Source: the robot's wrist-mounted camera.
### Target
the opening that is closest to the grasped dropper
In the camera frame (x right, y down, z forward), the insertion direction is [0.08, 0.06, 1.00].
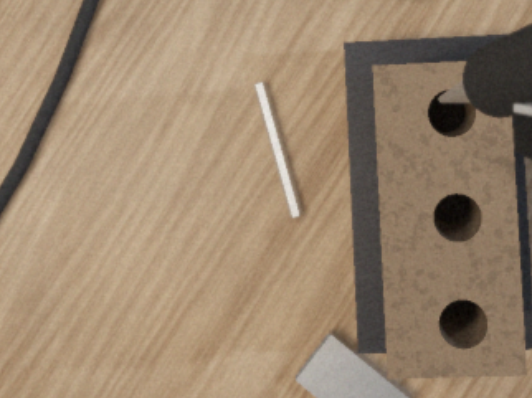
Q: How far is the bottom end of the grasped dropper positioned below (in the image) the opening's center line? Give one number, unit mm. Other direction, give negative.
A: -3.4

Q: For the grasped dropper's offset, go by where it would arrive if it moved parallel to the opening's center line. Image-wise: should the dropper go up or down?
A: Down

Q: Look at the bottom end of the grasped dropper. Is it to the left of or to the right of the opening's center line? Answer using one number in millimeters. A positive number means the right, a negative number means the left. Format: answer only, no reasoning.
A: -3.6

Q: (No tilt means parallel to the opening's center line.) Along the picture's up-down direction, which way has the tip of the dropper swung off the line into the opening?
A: Downward

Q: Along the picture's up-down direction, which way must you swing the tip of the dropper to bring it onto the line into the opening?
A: Upward

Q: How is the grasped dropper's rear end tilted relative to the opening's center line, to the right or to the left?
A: right

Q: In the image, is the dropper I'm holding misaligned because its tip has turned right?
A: No

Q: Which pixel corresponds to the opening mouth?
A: [451, 113]

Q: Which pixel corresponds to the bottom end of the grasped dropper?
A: [442, 99]

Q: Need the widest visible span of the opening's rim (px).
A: 48 px

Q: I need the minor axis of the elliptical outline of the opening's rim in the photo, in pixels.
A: 47 px

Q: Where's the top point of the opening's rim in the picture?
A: [451, 89]

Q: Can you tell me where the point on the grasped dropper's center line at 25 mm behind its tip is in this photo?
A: [476, 87]

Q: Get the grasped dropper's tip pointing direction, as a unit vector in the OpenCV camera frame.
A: [-0.16, 0.15, 0.98]

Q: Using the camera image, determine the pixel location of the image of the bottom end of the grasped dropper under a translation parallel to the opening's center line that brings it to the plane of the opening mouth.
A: [437, 99]

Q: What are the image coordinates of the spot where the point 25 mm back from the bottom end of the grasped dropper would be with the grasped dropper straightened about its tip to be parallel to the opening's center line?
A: [447, 98]
